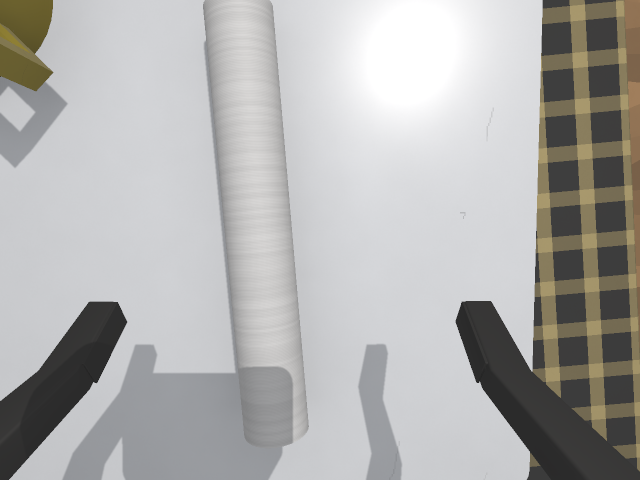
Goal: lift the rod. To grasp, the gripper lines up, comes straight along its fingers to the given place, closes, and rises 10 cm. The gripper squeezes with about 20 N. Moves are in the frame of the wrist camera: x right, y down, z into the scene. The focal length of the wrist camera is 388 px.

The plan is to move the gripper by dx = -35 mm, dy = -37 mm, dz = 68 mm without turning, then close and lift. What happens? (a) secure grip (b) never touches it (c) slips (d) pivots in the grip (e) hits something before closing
a

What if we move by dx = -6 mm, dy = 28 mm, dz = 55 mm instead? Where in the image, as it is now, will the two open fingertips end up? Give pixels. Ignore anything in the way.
[169, 351] and [401, 351]

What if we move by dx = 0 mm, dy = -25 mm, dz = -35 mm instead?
[44, 229] and [513, 228]

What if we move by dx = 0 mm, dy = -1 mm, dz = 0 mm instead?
[122, 307] and [458, 306]

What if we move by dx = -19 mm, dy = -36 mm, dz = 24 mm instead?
[104, 203] and [384, 203]

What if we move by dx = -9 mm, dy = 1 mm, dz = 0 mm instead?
[93, 314] and [428, 313]
